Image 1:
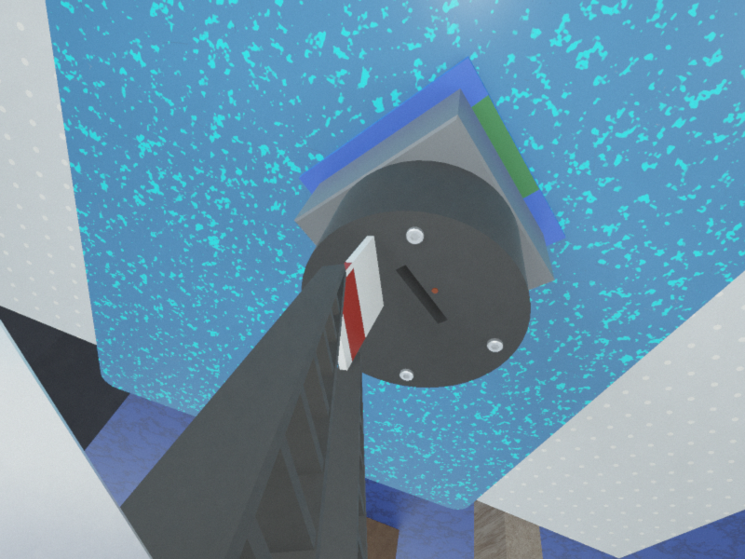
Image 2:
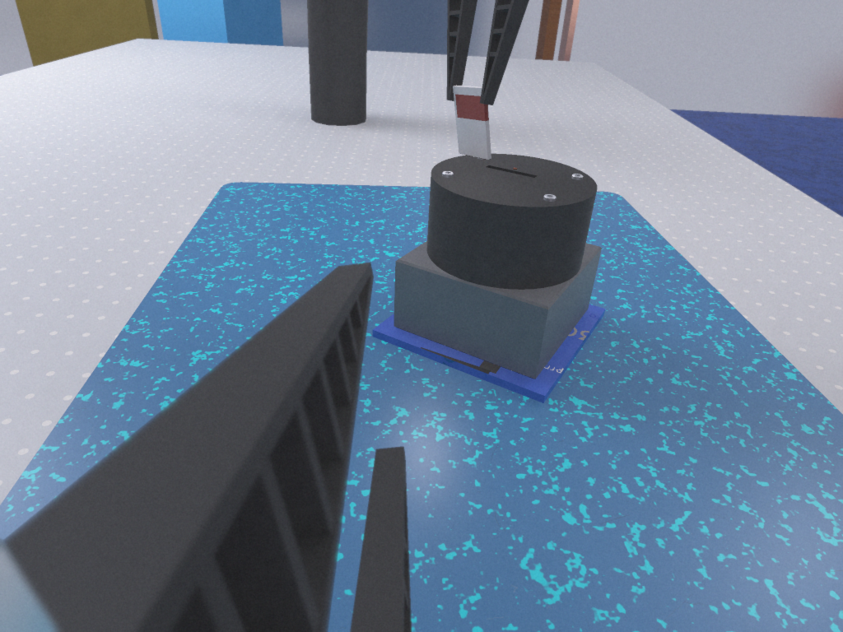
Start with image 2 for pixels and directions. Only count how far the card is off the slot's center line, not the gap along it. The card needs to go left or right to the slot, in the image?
Right
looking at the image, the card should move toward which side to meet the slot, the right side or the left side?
the right side
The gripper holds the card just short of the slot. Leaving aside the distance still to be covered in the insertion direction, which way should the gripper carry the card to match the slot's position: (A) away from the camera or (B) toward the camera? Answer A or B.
B
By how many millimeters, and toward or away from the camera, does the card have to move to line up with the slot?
2.5 mm toward the camera.
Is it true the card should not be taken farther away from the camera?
Yes
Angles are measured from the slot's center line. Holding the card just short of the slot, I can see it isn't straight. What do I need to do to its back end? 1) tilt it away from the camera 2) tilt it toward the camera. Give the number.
2
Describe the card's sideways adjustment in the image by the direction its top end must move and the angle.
Right, 10°
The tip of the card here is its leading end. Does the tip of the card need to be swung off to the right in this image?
No.
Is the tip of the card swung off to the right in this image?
Yes.
